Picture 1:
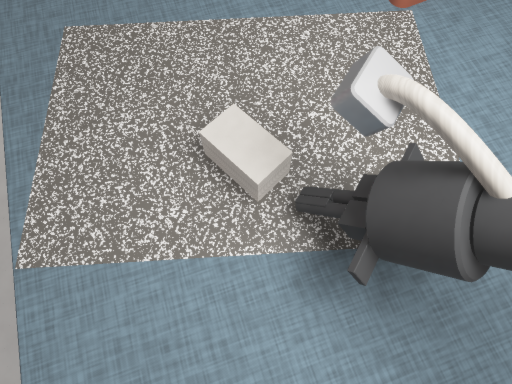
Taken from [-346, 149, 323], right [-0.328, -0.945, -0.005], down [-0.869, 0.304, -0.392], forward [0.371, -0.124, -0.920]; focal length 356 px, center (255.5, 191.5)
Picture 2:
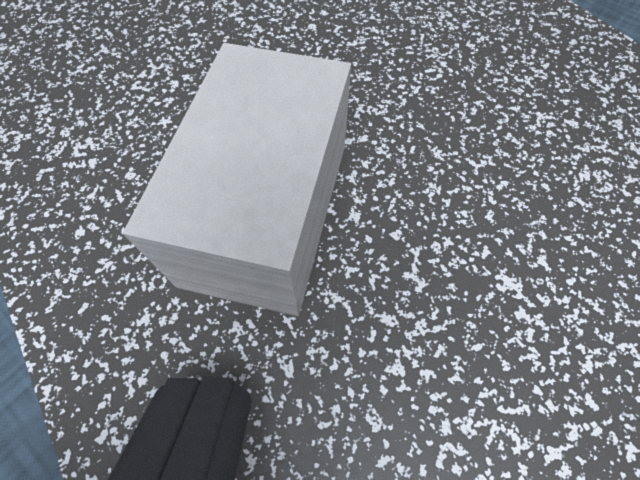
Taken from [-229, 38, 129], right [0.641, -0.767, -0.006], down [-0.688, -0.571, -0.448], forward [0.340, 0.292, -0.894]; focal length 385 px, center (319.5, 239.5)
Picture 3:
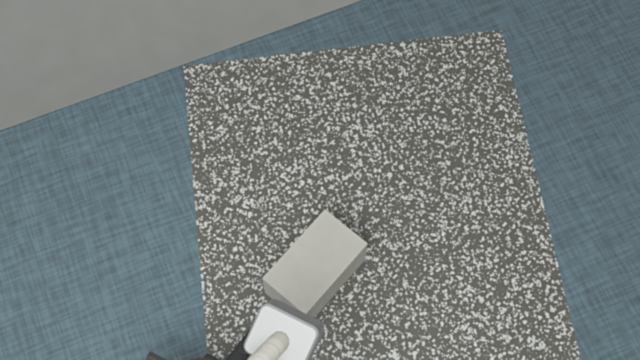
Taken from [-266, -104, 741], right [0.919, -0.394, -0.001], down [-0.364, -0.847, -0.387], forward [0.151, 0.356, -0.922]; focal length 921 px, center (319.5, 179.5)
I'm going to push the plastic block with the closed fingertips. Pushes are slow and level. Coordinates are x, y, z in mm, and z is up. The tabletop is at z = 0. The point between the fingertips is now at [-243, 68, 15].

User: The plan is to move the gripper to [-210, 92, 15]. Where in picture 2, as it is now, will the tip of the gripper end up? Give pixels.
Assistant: [228, 262]

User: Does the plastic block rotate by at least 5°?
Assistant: No
